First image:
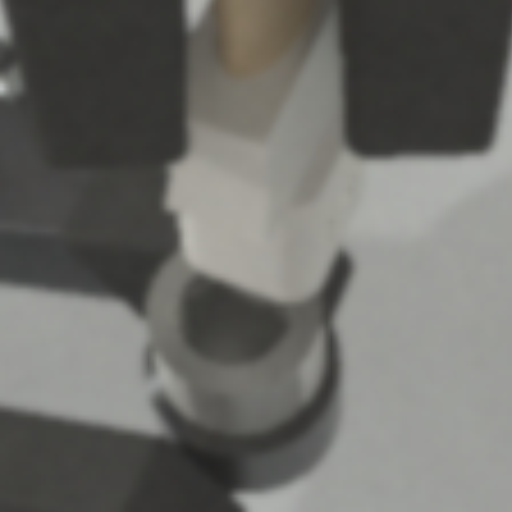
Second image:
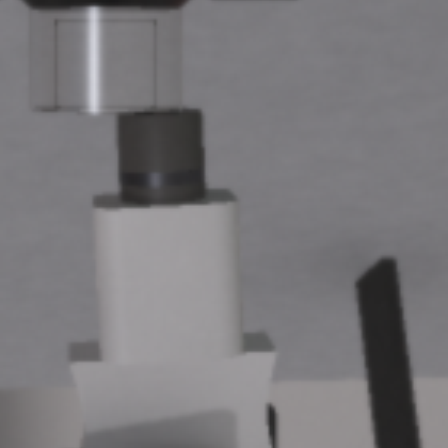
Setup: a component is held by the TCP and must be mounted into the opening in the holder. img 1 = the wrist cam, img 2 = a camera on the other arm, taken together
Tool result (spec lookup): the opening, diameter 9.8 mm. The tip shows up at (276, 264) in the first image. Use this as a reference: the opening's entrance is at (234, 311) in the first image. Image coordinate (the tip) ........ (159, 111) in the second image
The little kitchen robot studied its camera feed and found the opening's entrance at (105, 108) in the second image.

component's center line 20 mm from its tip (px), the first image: (273, 140)
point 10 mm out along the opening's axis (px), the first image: (225, 261)
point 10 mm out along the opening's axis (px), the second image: (105, 210)
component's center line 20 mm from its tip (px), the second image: (168, 309)
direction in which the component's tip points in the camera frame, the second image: [-0.05, -0.99, -0.09]
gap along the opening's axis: 0.3 mm
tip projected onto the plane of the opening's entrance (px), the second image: (159, 108)
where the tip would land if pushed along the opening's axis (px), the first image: (276, 265)
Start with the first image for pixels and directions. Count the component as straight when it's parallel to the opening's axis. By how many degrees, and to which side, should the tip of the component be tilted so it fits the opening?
2° to the right
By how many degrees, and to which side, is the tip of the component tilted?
2° to the left
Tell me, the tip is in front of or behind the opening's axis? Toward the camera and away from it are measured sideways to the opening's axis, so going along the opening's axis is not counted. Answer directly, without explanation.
behind
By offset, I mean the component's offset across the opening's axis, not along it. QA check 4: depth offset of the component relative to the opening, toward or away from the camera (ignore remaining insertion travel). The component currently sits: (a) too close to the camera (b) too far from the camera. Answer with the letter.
b
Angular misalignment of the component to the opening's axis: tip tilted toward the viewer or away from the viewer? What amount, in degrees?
toward, 2 degrees
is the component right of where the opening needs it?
yes
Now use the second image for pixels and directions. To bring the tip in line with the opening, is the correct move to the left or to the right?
left
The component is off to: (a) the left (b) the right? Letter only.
b
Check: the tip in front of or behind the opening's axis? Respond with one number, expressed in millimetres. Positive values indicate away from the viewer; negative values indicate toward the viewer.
1.9
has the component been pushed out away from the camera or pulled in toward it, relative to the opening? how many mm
pushed out away from the camera, 1.9 mm
